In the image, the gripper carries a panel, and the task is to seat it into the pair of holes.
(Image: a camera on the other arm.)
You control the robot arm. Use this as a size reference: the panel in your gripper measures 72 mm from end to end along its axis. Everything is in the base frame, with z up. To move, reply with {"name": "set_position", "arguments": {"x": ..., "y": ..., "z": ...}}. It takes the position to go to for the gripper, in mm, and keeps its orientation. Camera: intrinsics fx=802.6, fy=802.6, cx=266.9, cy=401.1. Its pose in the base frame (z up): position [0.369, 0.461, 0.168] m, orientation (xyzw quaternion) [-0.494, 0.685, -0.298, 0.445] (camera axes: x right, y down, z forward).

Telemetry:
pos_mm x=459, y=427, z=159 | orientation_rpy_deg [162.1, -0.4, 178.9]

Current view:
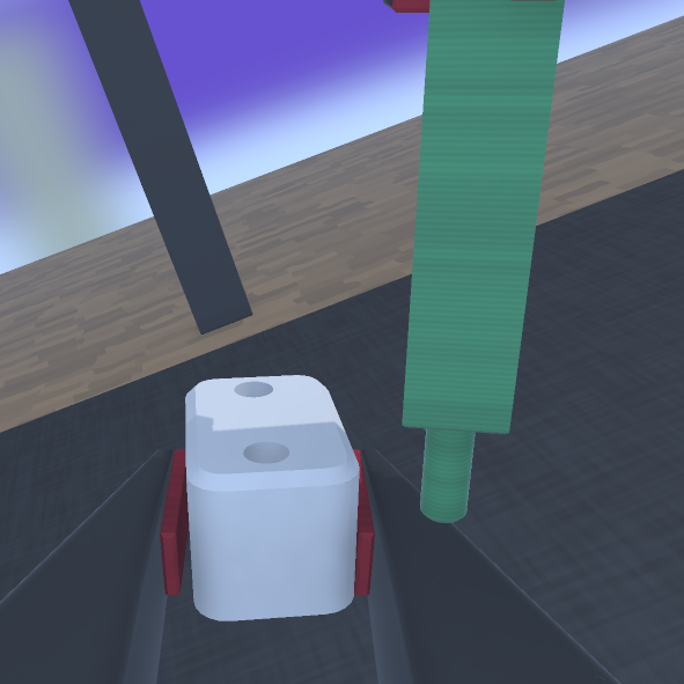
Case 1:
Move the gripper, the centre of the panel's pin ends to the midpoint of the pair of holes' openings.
{"name": "set_position", "arguments": {"x": 480, "y": 448, "z": 164}}
